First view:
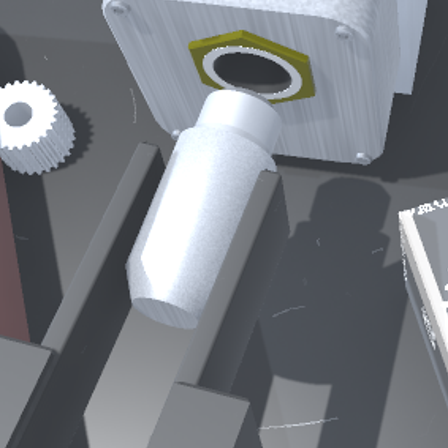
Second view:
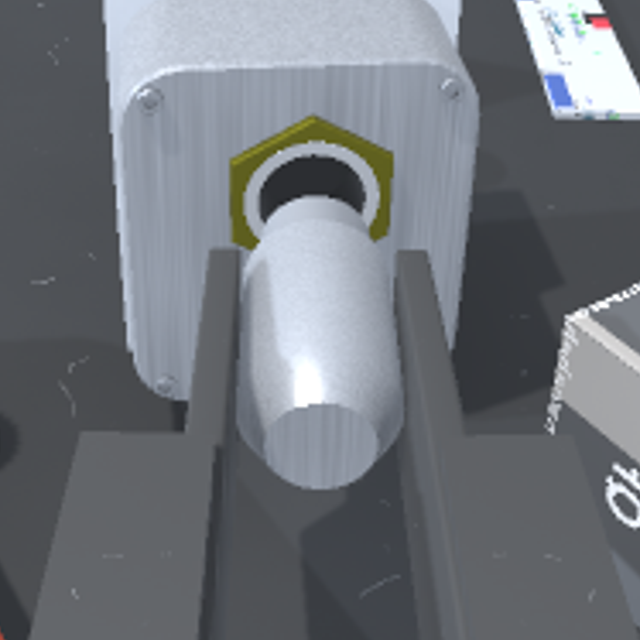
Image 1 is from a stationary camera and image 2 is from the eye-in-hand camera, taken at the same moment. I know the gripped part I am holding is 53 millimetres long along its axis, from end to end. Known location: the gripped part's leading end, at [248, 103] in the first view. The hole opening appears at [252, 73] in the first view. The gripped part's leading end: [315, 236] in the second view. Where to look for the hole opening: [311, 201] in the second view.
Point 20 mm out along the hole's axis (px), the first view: [233, 151]
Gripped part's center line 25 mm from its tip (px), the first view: [211, 197]
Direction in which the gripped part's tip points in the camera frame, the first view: [0.26, -0.86, 0.44]
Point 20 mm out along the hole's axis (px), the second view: [327, 271]
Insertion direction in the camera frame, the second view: [-0.11, -0.53, 0.84]
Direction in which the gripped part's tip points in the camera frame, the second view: [0.00, -0.47, 0.88]
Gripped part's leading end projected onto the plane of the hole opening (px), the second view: [310, 215]
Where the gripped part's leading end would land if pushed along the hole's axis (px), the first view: [253, 79]
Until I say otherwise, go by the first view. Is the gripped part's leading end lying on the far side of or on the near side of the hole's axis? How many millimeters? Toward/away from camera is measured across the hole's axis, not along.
Far side, 3 mm
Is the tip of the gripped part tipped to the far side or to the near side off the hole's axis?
Far side
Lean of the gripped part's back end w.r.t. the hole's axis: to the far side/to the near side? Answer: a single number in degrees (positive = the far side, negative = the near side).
-2
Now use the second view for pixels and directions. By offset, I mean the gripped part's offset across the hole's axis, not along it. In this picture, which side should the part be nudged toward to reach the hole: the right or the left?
It should be nudged toward the right.
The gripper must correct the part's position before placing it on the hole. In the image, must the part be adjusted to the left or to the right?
To the right
